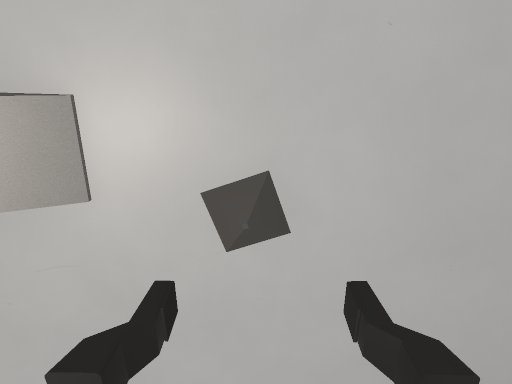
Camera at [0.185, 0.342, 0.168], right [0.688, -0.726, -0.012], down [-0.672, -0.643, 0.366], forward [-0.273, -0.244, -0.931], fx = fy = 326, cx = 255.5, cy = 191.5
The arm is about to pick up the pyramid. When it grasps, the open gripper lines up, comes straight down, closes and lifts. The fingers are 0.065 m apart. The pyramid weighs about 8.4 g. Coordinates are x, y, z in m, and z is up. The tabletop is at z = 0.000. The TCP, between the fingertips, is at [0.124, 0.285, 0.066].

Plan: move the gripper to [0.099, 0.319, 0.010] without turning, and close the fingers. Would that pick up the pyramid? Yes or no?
No

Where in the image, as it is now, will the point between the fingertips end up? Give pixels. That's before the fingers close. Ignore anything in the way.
[181, 219]

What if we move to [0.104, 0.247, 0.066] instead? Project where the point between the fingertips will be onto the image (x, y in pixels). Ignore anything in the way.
[289, 373]

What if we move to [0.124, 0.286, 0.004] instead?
[258, 222]

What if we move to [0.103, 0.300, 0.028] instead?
[207, 254]

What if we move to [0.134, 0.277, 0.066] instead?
[292, 294]

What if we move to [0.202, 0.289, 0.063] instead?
[416, 144]

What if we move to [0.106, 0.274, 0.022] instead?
[250, 274]
